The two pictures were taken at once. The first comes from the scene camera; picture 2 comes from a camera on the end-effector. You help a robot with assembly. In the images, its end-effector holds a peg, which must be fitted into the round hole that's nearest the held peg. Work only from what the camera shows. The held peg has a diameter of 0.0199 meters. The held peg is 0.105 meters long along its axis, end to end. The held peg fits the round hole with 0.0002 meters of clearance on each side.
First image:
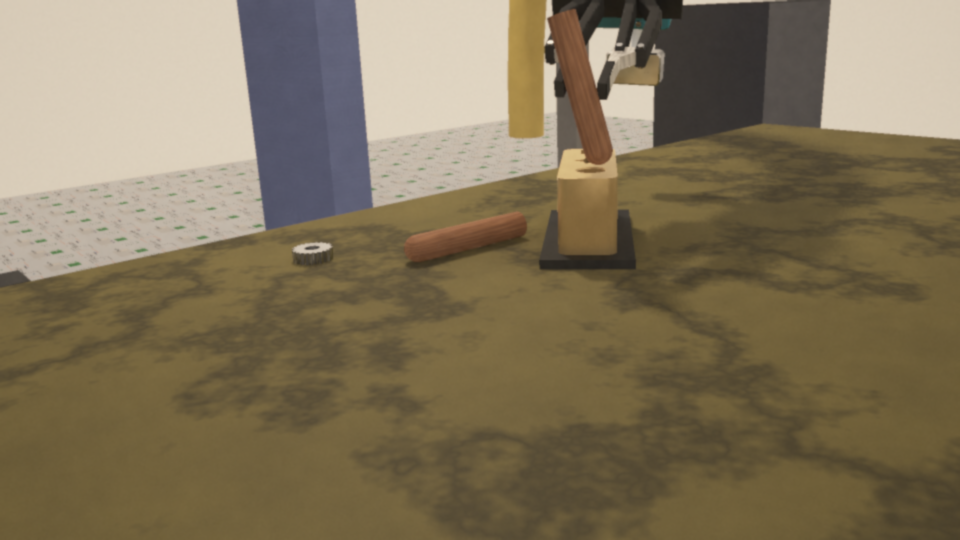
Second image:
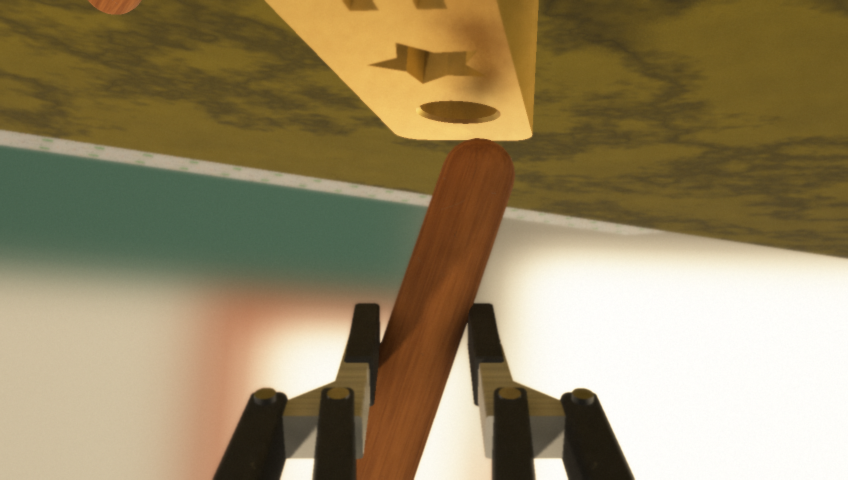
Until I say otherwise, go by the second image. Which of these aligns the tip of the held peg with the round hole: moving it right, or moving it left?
left
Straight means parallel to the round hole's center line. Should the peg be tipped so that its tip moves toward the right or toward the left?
Its tip should move toward the left.
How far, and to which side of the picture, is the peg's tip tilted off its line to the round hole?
16° to the right
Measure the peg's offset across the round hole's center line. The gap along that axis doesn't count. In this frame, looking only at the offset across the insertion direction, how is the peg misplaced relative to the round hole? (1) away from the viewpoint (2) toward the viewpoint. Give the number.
1
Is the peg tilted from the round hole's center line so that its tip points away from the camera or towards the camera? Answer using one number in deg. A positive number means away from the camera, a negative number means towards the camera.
1
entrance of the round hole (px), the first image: [591, 169]
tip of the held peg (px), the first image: [602, 164]
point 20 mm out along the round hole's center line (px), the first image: [591, 141]
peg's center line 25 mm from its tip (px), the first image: [592, 129]
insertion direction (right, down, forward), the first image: [0.04, 0.95, 0.30]
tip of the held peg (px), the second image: [489, 141]
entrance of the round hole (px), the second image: [458, 112]
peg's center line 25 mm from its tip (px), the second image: [459, 228]
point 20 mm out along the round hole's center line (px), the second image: [453, 187]
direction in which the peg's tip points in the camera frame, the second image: [0.33, -0.94, 0.11]
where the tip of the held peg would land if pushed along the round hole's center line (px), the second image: [490, 121]
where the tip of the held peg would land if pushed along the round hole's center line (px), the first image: [602, 172]
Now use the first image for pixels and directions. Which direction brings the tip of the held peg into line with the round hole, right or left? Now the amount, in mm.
8 mm left
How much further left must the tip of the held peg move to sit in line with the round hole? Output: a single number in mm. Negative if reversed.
8
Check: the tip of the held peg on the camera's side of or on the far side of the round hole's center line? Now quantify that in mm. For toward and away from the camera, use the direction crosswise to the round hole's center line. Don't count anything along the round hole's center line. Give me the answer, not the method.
9 mm to the camera's side
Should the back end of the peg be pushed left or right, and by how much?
Right, 15°
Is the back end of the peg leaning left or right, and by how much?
Left, 15°
